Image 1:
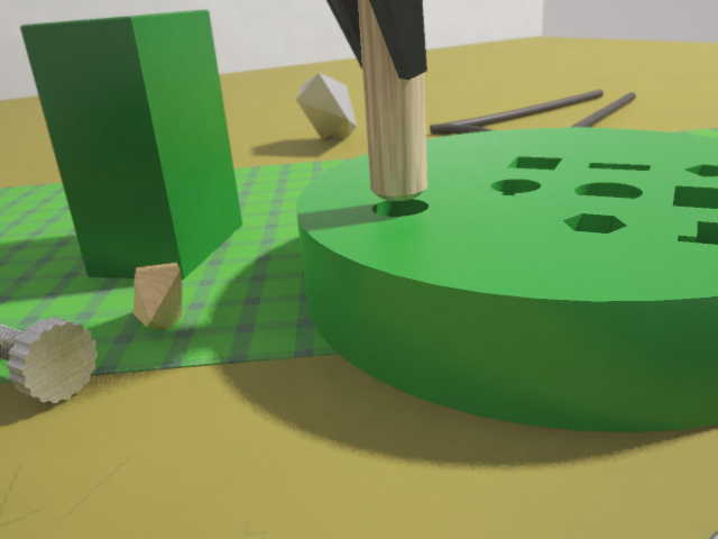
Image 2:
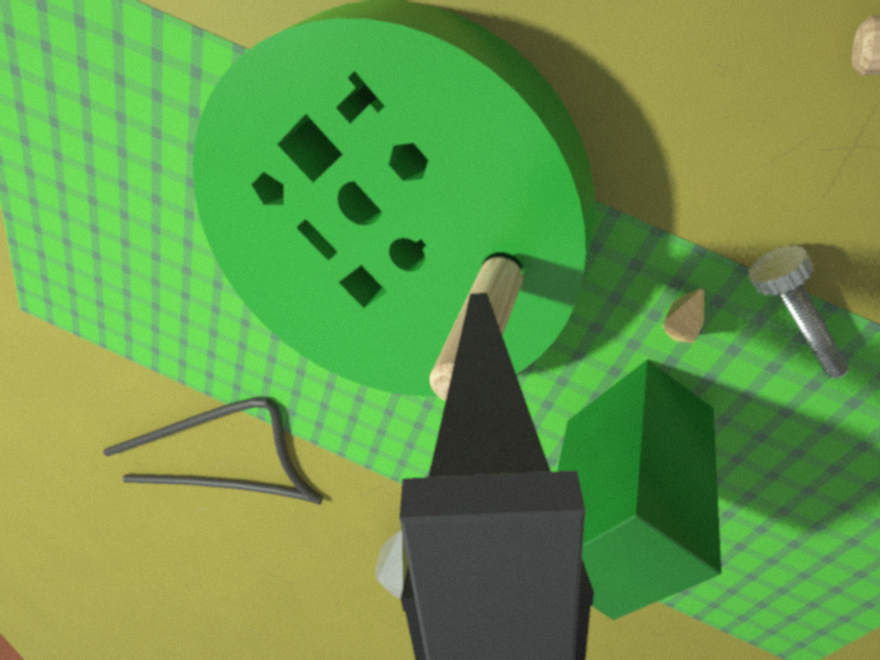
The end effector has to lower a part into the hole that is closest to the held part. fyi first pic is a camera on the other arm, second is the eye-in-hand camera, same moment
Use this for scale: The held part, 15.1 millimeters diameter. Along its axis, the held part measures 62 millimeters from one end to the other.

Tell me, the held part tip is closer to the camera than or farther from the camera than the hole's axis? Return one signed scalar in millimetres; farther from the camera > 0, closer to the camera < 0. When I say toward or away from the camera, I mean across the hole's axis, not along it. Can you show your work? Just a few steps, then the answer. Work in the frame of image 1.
Image 1: tip at [399, 194], hole at [400, 207]
Image 2: tip at [502, 273], hole at [502, 270]
Let g be the gap along the axis, d the offset away from image 1's camera, and s the offset to the right in image 1
s ≈ -0.1 mm
In image 1 it looks 3.4 mm out along the axis: 0.95 g + 0.31 d = 3.4
In image 2 it looks 0.9 mm out along the axis: 0.55 g + 0.83 d - 0.1 s = 0.9
Solving: g = 4.1 mm, d = -1.7 mm
Answer: -1.7
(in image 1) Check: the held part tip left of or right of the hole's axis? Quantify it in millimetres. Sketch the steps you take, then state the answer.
Tip at [399, 194], hole at [400, 207]
Gap along the axis ≈ 4.1 mm
Pushed straight in, it lands at [399, 209]
Its miss has a component of 0.5 px left
Scale that way ≈ 3.69 px/mm
Offset = 0.5 / 3.69 = 0.1 mm
Answer: 0.1 mm left
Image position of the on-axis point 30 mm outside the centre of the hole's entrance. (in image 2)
[482, 318]
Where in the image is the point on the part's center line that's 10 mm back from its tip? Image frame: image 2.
[496, 288]
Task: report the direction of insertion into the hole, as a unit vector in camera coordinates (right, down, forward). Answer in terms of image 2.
[0.29, -0.58, 0.76]
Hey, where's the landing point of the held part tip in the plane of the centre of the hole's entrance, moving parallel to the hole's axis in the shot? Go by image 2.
[505, 267]
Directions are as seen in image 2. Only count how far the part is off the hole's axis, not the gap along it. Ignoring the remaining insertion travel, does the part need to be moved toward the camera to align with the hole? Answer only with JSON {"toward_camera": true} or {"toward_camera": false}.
{"toward_camera": false}
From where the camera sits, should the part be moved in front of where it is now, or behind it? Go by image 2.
behind
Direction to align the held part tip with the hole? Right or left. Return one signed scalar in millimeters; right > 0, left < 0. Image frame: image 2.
-0.3
